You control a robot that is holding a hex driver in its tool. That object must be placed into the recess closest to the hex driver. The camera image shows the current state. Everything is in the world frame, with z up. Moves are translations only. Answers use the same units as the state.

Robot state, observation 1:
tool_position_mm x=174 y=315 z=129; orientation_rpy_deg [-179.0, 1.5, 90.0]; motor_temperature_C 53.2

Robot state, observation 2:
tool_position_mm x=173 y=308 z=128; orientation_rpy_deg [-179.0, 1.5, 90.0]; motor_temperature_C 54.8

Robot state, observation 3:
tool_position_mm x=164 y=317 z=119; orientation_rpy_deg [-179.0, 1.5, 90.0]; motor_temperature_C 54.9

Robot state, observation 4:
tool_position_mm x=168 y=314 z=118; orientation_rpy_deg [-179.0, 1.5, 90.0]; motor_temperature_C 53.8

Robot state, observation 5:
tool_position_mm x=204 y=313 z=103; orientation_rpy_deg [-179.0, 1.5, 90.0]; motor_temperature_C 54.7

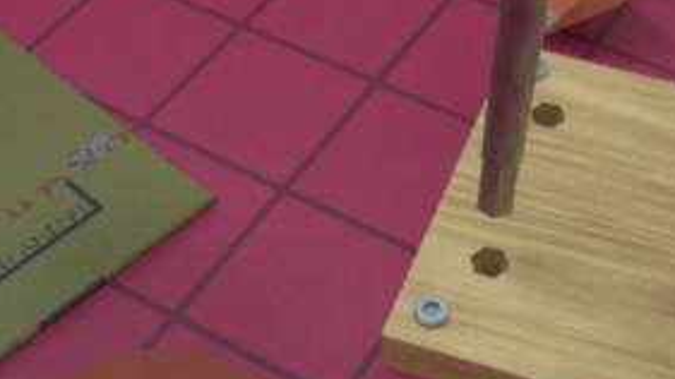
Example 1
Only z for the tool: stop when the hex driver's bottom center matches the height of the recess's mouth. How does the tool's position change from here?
x=0 y=0 z=-11
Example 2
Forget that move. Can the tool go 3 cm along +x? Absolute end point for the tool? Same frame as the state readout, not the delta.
x=234 y=313 z=103
